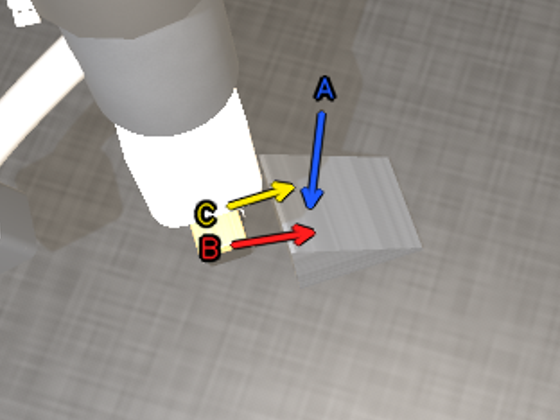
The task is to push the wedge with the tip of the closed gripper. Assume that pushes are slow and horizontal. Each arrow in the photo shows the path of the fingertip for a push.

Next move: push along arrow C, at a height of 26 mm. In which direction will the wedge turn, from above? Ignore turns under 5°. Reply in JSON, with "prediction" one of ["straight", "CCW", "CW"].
{"prediction": "CW"}
